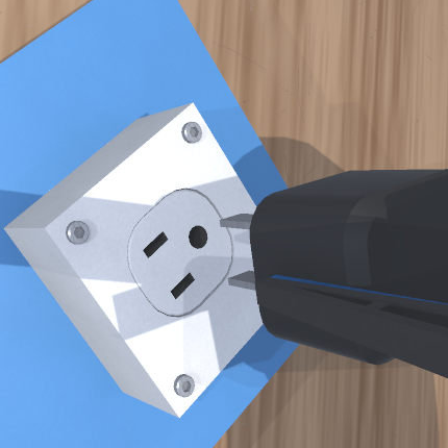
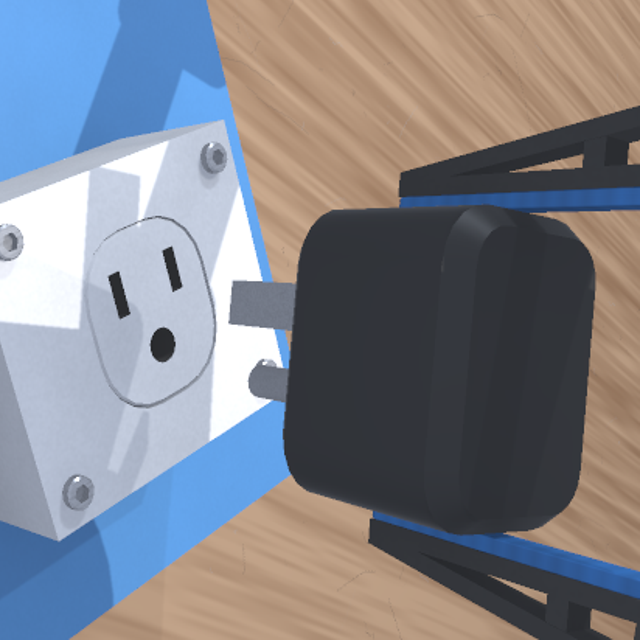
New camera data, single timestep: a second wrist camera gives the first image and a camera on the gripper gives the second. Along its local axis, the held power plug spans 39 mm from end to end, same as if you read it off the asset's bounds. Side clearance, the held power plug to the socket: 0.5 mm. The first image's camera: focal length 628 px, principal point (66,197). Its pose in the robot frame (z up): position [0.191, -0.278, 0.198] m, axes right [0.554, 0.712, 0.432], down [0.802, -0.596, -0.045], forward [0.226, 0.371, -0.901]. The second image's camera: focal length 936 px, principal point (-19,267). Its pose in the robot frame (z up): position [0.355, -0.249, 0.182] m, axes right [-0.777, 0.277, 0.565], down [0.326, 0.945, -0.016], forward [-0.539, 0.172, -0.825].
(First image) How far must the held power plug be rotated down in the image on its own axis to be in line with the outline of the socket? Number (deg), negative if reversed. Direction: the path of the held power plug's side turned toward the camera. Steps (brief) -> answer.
Across its tip, its midline runs from (246,211) to (255,274)
Matched to the socket, that would run from (237,217) to (264,268)
So it's rolled about 25° up in the image
So: 25
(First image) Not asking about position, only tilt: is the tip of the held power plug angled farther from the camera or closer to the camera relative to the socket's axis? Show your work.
If it were straight, the held power plug would be seen about 42° from end-on
It's seen about 46° from end-on
Its rear end leans 46 - 42 = 4° farther from the camera, so its tip points closer to the camera
So: Closer
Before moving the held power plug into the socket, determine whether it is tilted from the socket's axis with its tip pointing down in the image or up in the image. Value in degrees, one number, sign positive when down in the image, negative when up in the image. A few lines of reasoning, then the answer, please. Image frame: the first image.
Tip at (250,243)
30 mm back along its center line: (378,258)
If it were straight, that would be at (370,246)
The difference has a component of 11.3 px down in the image
At about 5.73 px/mm, that's 11.3 / 5.73 = 2.0 mm
Its rear end leans asin(2.0 / 30) = 4° that way, so its tip points up in the image
So: -4
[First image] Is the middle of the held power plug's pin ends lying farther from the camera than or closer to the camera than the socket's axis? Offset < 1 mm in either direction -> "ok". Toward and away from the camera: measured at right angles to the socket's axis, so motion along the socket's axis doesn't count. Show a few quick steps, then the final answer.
The first image: tip at (250,243), socket at (182,252)
The second image: tip at (261,340), socket at (154,311)
Let g be the gap along the axis, d the offset away from the first image's camera, and s the offset downward in the first image
s ≈ -2.7 mm
In the first image it looks 14.4 mm out along the axis: 0.59 g + 0.81 d + 0.01 s = 14.4
In the second image it looks 15.5 mm out along the axis: 0.71 g - 0.23 d - 0.67 s = 15.5
Solving: g = 20.3 mm, d = 3.0 mm
So: Farther
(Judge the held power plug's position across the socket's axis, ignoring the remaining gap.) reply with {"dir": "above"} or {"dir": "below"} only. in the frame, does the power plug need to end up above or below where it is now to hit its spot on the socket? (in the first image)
{"dir": "below"}
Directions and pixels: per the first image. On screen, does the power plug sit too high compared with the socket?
Yes
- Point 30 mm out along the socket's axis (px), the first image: (272,256)
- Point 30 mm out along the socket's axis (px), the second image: (311,316)
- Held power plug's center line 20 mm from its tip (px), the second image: (378,355)
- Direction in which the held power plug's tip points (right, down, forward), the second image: [-0.49, -0.03, 0.87]
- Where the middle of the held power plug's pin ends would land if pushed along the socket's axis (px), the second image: (160,334)
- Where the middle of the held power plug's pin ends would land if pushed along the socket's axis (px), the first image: (193,241)
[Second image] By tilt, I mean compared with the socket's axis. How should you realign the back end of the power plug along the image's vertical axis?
Tilt it up
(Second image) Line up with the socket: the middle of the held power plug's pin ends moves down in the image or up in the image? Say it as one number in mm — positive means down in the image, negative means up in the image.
-3.7
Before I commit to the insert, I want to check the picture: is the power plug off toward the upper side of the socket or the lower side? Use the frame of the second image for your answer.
It's off toward the lower side in the picture.
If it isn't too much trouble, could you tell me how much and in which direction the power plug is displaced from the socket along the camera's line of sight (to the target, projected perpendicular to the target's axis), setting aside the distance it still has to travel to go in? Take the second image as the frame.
1.7 mm away from the camera
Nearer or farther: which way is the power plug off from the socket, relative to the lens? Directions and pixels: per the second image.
Farther
